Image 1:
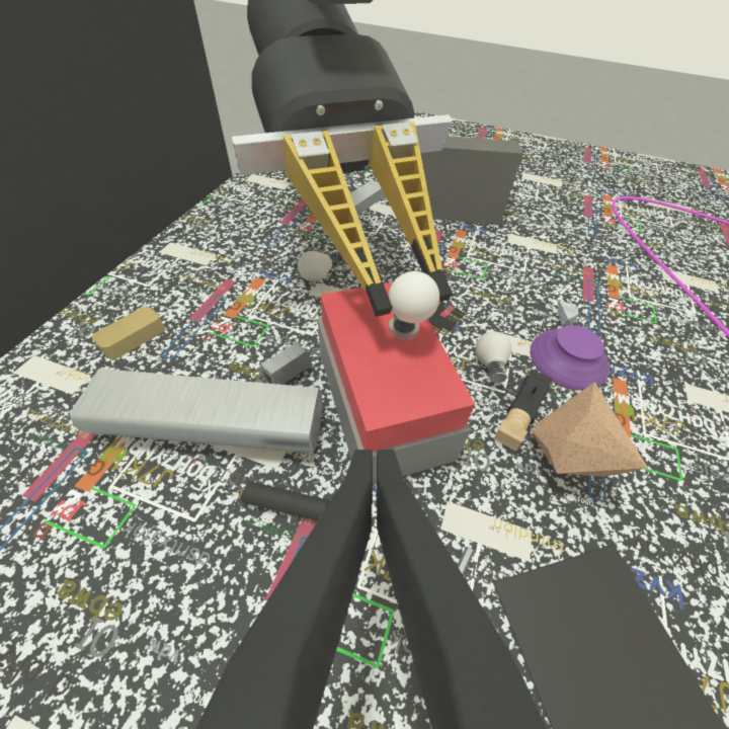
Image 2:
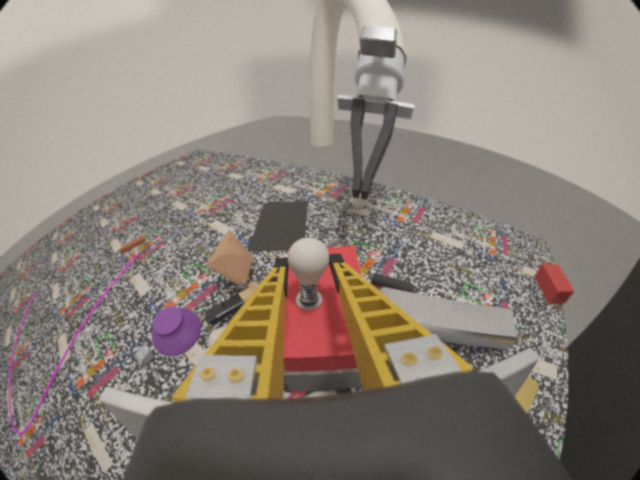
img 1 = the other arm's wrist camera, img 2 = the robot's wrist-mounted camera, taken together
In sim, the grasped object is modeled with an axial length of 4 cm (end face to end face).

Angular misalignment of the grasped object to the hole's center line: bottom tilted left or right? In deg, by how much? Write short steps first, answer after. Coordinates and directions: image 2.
Bottom at (308, 299)
30 mm back along its center line: (308, 254)
If it were straight, that would be at (305, 266)
The difference has a component of 4.1 px right
At about 1.67 px/mm, that's 4.1 / 1.67 = 2.5 mm
Its tail end leans asin(2.5 / 30) = 5° that way, so its bottom points left
=> left, 5°

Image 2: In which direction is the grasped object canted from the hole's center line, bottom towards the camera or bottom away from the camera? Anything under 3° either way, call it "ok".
towards

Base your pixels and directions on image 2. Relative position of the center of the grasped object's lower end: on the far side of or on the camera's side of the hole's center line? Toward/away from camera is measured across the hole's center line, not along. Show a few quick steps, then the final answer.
Image 2: bottom at (308, 299), hole at (309, 299)
Image 1: bottom at (401, 311), hole at (404, 324)
Let g be the gap along the axis, d the offset away from image 2's camera, and s the offset to the right in image 2
s ≈ -0.1 mm
In image 2 it looks -0.3 mm out along the axis: 0.63 g + 0.78 d = -0.3
In image 1 it looks 7.6 mm out along the axis: 0.71 g - 0.61 d - 0.35 s = 7.6
Solving: g = 6.1 mm, d = -5.3 mm
=> camera's side
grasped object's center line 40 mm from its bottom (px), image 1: (420, 289)
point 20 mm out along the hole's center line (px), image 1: (408, 299)
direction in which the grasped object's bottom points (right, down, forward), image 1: [-0.16, 0.14, 0.98]
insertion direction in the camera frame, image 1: [-0.06, 0.64, 0.77]
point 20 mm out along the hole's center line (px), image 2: (307, 279)
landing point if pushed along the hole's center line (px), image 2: (309, 305)
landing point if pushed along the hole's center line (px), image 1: (400, 318)

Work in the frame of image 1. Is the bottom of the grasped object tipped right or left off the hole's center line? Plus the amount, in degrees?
left, 11°

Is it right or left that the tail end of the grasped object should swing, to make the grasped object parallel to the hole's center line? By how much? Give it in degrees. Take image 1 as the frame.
left, 11°
